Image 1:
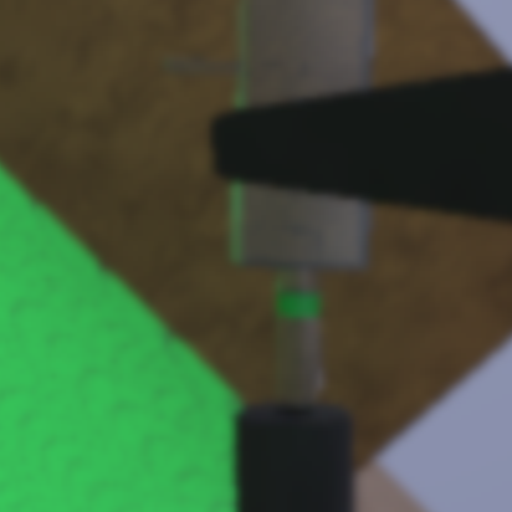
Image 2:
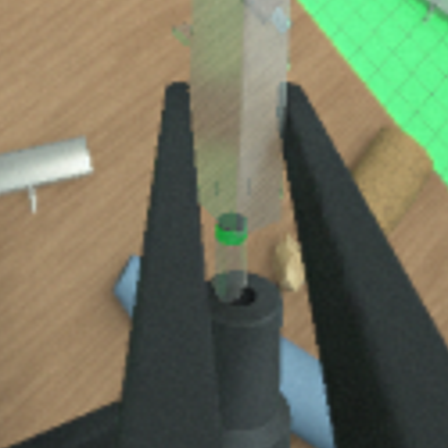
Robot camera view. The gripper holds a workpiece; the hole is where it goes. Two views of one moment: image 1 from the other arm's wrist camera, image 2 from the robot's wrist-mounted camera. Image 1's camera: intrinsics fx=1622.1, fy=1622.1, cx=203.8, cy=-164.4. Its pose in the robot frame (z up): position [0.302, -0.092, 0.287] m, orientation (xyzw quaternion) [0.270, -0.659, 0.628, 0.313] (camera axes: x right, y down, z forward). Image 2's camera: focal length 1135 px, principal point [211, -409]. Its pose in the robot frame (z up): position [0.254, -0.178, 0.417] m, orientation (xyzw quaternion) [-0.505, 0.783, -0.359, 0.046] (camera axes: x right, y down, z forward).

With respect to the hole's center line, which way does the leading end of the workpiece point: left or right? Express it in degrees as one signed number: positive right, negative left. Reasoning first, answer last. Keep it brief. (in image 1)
Leading end at [296, 407]
30 mm back along its center line: [303, 69]
If it were straight, that would be at [289, 69]
The difference has a component of 14.1 px right
At about 10.82 px/mm, that's 14.1 / 10.82 = 1.3 mm
Its rear end leans asin(1.3 / 30) = 2° that way, so its leading end points left
Final answer: -2
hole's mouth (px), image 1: [292, 410]
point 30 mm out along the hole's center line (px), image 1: [286, 75]
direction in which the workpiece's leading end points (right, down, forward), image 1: [-0.03, 0.99, -0.16]
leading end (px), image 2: [228, 296]
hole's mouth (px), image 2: [240, 295]
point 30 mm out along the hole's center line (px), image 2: [247, 64]
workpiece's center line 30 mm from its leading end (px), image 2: [237, 68]
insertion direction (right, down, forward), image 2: [-0.03, 1.00, 0.03]
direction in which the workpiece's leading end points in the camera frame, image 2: [-0.04, 1.00, 0.07]
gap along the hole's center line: 0.6 mm
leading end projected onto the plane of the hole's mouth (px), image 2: [228, 301]
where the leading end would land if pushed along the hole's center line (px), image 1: [296, 414]

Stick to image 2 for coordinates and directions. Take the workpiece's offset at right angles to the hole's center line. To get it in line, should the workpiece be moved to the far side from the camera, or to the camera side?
To the far side from the camera, 1.2 mm.

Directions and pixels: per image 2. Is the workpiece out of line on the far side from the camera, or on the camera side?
On the camera side, 1.2 mm.
